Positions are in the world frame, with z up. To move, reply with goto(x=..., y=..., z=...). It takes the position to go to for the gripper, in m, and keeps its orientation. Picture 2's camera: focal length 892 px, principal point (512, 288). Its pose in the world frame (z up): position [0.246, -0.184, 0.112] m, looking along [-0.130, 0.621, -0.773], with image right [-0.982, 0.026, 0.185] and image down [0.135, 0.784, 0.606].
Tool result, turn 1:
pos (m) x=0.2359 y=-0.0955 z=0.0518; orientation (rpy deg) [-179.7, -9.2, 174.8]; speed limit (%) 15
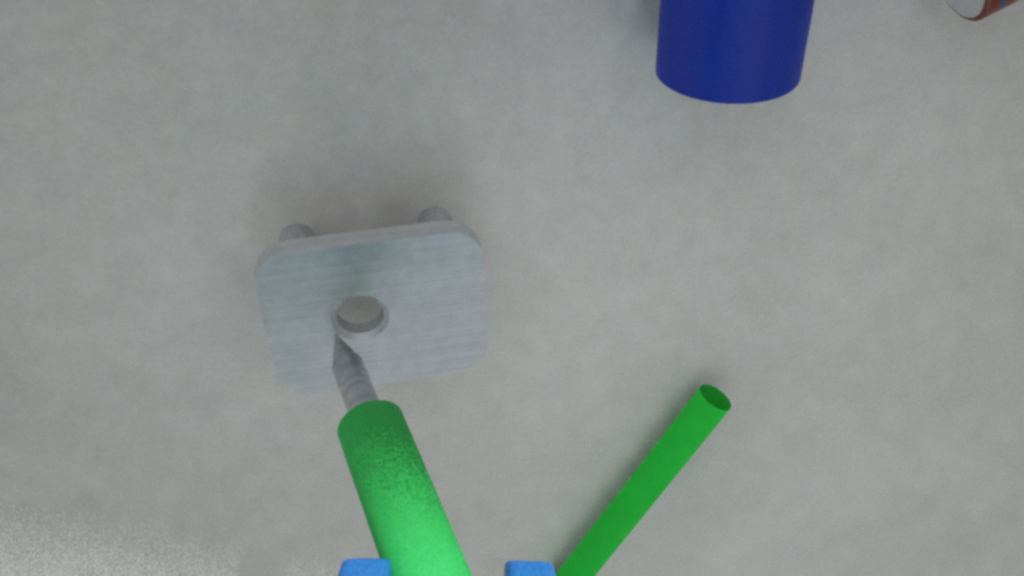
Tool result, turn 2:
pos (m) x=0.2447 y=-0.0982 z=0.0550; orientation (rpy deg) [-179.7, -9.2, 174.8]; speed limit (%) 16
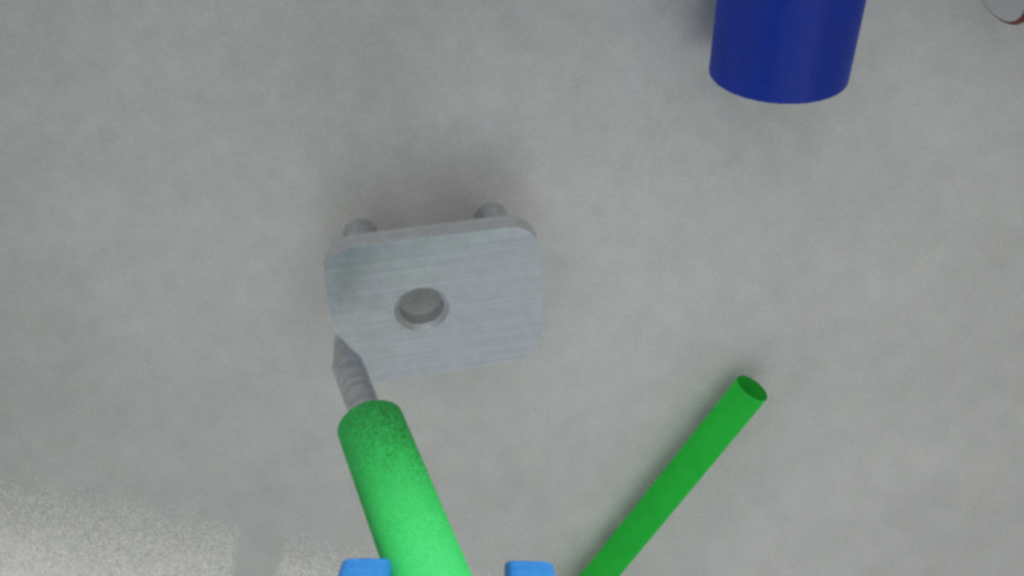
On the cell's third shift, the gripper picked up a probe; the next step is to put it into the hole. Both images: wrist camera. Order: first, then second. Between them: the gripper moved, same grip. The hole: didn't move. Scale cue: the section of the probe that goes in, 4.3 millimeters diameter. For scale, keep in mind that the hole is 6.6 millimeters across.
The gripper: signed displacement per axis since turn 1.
x=0.0088 y=-0.0027 z=0.0032

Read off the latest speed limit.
16%
